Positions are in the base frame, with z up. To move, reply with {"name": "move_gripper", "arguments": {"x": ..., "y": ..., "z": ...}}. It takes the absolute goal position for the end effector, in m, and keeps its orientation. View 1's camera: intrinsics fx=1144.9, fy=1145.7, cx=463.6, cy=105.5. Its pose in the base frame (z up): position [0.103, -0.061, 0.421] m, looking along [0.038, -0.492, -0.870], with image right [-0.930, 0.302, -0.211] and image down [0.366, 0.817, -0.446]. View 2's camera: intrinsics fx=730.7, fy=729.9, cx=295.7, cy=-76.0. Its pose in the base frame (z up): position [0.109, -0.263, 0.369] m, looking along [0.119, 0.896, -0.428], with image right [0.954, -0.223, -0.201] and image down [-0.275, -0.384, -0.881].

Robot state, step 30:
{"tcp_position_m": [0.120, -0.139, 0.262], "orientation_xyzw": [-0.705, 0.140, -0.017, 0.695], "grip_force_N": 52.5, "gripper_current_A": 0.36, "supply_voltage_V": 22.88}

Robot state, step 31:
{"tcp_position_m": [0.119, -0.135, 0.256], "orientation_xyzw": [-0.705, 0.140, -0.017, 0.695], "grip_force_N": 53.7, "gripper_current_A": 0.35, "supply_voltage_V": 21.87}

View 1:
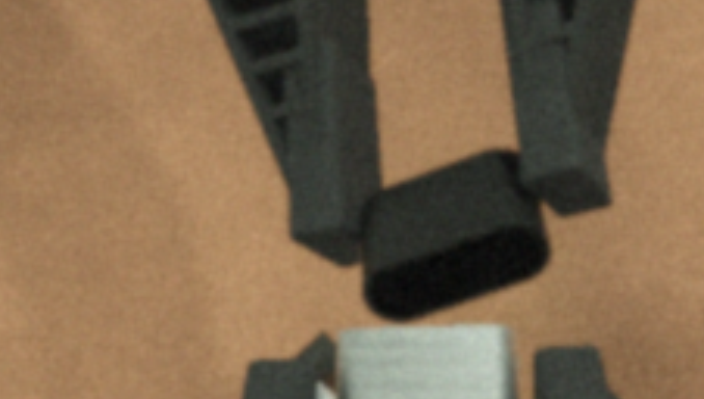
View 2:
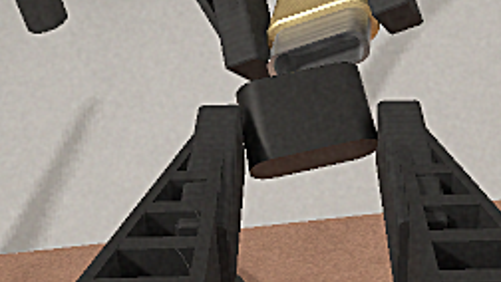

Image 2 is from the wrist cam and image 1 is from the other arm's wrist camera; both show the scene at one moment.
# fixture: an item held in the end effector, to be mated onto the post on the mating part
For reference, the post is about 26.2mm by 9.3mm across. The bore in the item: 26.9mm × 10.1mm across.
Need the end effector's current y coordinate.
-0.135
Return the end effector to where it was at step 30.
{"name": "move_gripper", "arguments": {"x": 0.120, "y": -0.139, "z": 0.262}}
